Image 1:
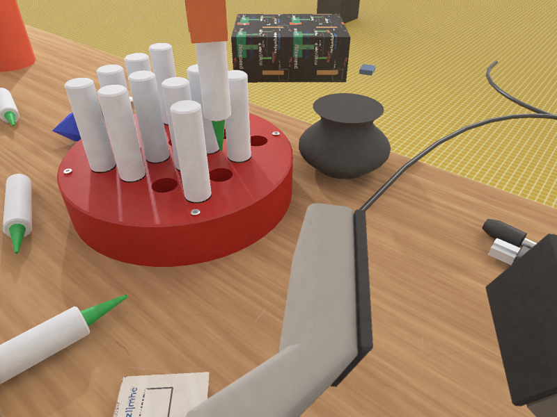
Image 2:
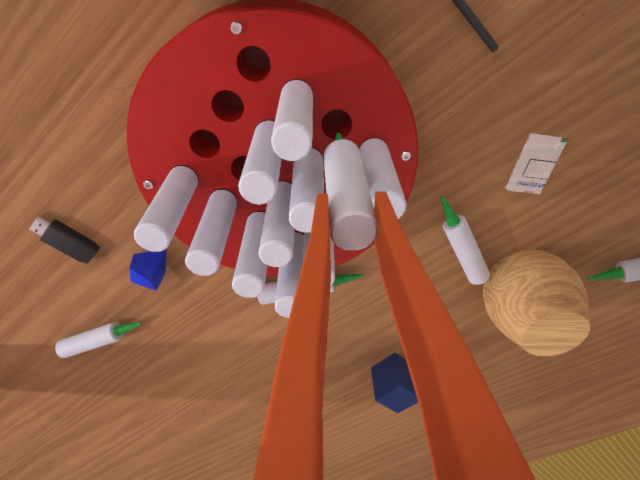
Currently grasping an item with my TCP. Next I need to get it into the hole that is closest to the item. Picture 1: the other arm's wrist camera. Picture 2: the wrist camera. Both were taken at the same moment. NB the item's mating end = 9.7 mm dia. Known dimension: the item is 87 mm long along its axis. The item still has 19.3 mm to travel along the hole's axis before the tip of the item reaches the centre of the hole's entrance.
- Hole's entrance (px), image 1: [220, 174]
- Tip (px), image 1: [221, 150]
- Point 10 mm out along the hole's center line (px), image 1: [218, 162]
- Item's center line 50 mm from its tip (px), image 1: [213, 77]
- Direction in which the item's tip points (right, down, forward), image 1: [0.00, 0.78, 0.63]
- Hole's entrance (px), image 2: [336, 124]
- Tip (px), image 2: [338, 134]
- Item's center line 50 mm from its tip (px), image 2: [345, 181]
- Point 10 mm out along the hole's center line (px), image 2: [337, 131]
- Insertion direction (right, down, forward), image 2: [-0.01, -0.60, 0.80]
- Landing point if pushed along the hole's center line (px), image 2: [336, 120]
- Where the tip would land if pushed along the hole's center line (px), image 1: [223, 174]
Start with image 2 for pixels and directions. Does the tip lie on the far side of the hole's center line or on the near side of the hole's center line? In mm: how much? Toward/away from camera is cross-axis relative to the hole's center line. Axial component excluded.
Near side, 2.2 mm
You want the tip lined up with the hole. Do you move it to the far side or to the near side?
Far side
